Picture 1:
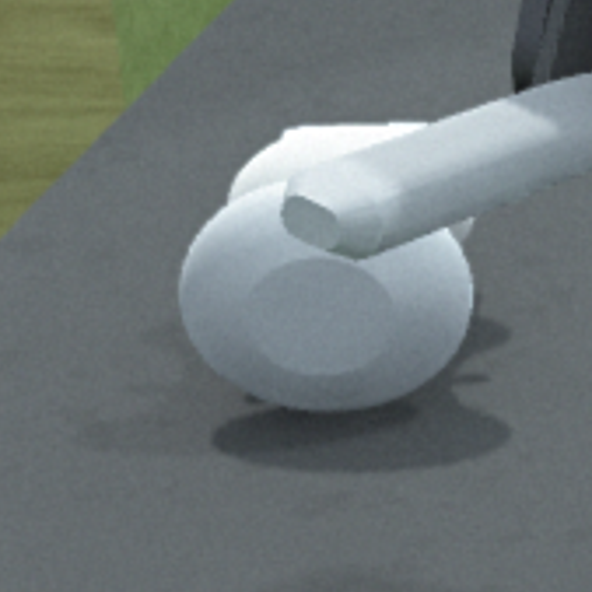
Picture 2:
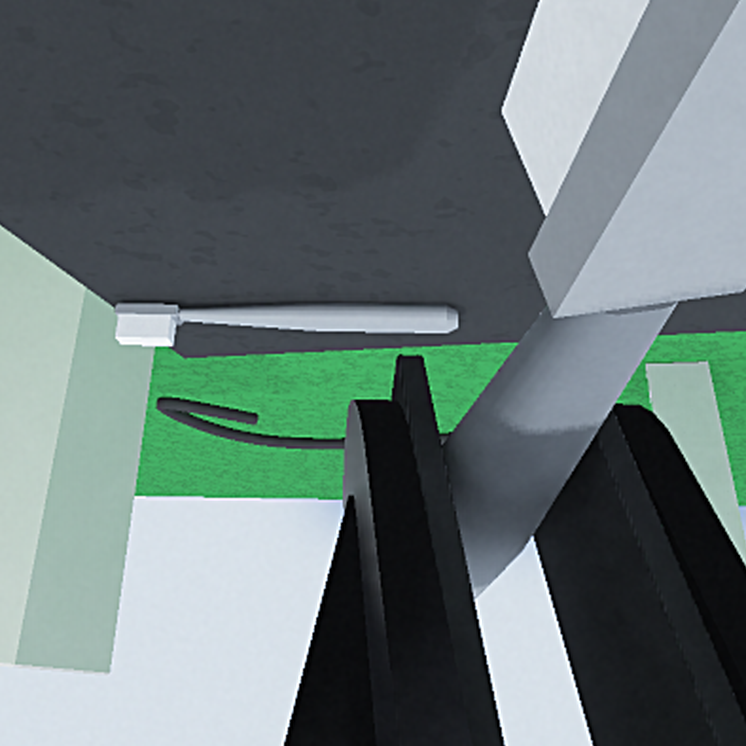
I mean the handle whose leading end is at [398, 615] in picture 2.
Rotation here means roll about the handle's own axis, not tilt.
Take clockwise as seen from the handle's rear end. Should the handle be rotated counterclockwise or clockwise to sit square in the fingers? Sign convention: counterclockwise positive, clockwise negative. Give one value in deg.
-9
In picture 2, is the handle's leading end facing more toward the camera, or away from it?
away
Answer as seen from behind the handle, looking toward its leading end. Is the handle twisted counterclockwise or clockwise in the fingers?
counterclockwise
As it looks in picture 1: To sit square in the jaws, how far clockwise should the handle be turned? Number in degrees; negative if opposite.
-9
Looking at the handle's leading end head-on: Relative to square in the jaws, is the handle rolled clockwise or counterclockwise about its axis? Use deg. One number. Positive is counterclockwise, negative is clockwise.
-9
